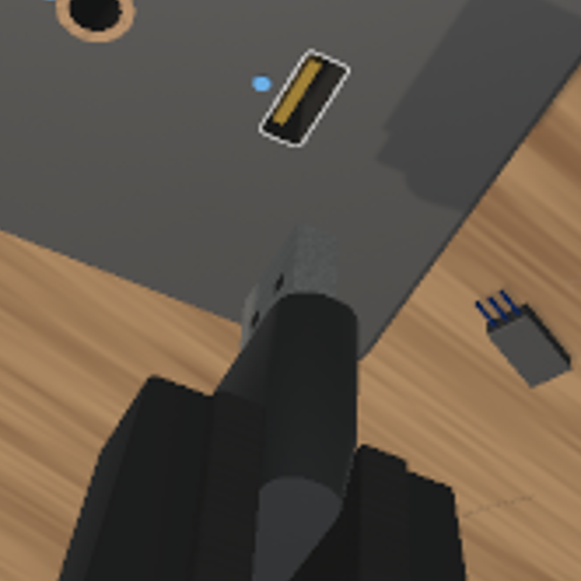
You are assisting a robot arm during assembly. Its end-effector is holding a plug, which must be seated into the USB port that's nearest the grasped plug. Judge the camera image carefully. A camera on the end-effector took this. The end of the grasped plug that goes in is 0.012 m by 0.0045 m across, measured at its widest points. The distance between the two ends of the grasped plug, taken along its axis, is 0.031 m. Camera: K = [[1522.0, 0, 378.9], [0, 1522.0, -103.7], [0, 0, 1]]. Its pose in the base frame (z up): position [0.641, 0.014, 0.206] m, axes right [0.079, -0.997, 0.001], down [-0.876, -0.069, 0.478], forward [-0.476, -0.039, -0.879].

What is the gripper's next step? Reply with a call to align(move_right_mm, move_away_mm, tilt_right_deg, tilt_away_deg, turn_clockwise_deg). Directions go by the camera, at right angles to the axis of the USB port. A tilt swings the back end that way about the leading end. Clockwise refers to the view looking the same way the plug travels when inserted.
align(0.1, -0.2, 0, 0, 0)

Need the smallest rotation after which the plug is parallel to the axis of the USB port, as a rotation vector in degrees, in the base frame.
[0, 0, 0]

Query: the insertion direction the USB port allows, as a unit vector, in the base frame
[0.00, 0.00, -1.00]

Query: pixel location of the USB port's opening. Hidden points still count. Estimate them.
[303, 99]

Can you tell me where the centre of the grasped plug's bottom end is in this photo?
[291, 269]

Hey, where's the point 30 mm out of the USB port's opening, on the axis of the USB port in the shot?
[290, 283]

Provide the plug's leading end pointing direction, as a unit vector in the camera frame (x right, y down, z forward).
[0.00, -0.48, 0.88]

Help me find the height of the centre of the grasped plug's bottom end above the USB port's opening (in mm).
27.7 mm

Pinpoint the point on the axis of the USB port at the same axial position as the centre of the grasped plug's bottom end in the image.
[291, 267]

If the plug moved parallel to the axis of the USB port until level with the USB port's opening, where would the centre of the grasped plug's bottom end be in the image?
[303, 101]

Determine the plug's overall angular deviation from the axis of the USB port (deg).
0.2°
